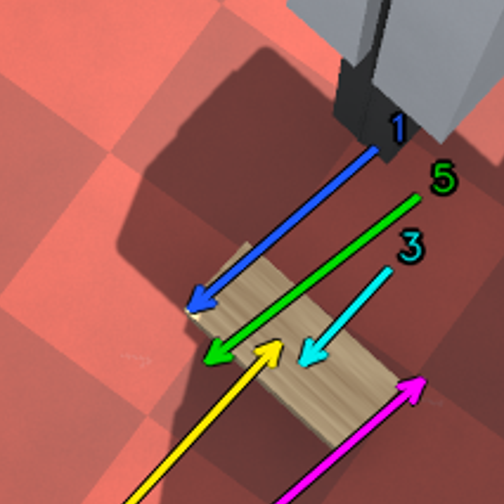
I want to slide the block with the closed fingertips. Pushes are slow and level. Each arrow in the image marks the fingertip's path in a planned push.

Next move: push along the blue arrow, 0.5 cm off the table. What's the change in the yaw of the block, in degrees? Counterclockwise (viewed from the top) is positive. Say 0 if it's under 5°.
53
